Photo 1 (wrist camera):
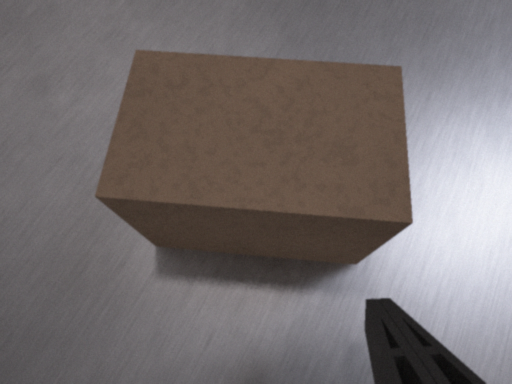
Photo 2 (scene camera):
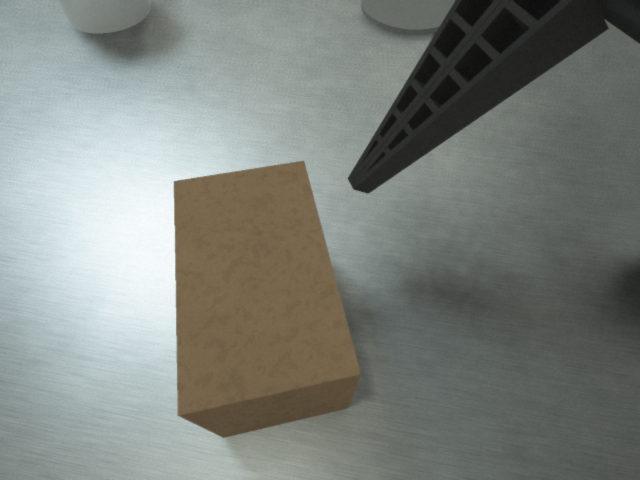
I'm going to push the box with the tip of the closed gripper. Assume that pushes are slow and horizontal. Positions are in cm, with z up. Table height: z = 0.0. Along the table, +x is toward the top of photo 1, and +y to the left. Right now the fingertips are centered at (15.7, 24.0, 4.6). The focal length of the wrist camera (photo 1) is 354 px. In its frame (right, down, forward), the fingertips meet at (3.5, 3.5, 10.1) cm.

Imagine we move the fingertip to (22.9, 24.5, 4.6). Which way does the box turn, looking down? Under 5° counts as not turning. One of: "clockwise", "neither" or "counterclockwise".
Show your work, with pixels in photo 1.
The push goes from (376, 313) to (339, 104).
In photo 1, it goes mostly up.
The center of mass is at (259, 170). Projected to the push's height, it's at (259, 150).
The push's line passes right of the center of mass.
Pushing up, right of the center of mass, turns it counterclockwise.
Answer: counterclockwise
